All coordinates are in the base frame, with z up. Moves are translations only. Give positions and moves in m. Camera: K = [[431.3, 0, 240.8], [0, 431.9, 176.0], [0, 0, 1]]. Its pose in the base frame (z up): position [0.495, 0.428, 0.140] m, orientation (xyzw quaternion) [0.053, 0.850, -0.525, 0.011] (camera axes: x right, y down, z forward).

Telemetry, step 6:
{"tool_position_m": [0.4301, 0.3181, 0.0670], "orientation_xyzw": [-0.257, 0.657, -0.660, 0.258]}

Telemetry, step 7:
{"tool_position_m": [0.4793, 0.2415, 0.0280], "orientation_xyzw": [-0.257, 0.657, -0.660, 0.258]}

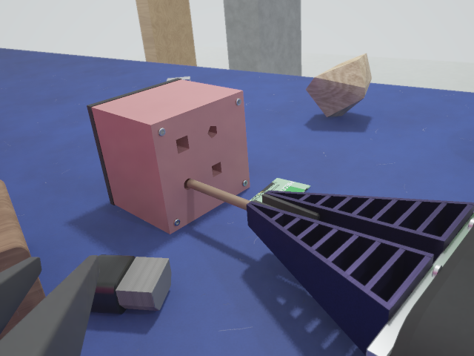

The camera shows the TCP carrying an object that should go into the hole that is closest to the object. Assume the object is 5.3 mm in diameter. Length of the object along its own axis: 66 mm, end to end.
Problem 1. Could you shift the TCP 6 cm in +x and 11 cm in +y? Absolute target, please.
[0.5393, 0.3515, 0.0280]
